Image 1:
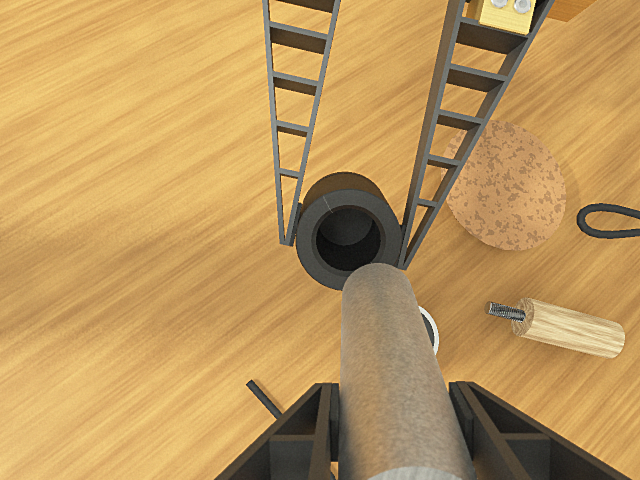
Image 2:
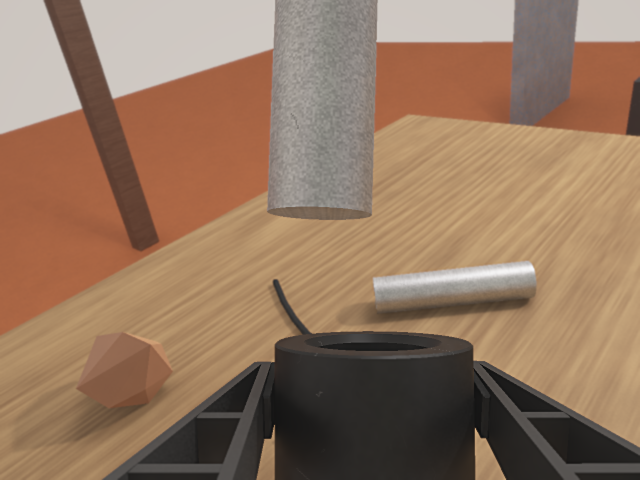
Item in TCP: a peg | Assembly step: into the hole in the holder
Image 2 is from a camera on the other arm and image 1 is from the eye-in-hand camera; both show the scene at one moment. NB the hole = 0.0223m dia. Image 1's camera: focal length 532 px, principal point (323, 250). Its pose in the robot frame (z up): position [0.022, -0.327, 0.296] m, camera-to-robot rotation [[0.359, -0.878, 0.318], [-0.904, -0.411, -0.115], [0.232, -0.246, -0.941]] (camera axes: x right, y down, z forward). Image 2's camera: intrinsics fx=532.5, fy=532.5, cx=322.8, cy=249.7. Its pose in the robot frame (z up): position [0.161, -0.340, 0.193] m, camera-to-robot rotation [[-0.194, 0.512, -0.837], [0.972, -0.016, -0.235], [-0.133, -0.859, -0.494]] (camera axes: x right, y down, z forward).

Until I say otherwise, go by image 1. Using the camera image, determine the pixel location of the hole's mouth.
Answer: (348, 241)

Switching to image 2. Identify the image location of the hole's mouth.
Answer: (372, 341)

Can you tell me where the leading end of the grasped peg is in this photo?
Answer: (319, 213)

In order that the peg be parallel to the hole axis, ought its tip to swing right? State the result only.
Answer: Yes

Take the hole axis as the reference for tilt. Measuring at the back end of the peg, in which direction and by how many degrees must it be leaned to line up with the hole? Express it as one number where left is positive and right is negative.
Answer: +2°

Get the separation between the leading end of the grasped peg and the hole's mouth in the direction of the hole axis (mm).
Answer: 25

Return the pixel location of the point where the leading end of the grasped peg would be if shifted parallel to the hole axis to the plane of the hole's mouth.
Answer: (320, 336)

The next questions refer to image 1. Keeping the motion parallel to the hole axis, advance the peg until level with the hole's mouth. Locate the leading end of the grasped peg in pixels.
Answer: (370, 271)

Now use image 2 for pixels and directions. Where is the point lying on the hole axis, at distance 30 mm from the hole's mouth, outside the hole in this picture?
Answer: (370, 180)

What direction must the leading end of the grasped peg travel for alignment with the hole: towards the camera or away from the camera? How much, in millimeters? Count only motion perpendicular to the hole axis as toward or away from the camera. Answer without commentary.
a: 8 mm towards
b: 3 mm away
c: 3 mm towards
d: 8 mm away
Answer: a

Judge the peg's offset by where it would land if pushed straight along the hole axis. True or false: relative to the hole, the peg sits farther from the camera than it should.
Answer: True

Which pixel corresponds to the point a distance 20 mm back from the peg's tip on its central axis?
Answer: (322, 117)

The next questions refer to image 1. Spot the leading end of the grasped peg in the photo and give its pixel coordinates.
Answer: (377, 296)

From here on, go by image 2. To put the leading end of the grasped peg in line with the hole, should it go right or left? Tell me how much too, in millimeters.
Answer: 10 mm right

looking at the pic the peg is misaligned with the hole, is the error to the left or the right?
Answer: to the left

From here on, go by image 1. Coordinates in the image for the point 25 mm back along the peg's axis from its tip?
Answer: (382, 332)

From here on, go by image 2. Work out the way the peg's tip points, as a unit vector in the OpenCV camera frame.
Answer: [-0.03, 1.00, -0.06]

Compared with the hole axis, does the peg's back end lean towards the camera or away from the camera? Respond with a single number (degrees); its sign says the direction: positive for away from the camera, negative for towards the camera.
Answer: +1
